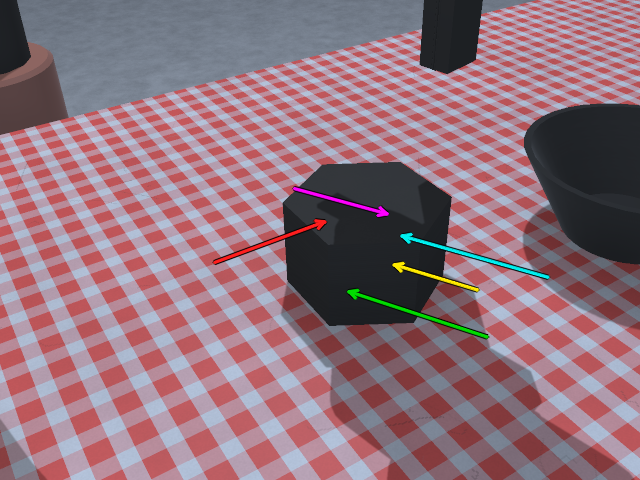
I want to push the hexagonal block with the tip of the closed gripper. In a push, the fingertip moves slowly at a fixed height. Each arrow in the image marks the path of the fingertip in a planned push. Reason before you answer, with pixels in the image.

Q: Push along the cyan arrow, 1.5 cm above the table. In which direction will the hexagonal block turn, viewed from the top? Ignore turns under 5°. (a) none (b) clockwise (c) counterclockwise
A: Center of mass: [366, 240]
Path: [547, 277] to [402, 236]
Looking along the push, its line passes 1.8 cm right of the center of mass.
Pushing on the right turns it counterclockwise.
Answer: c
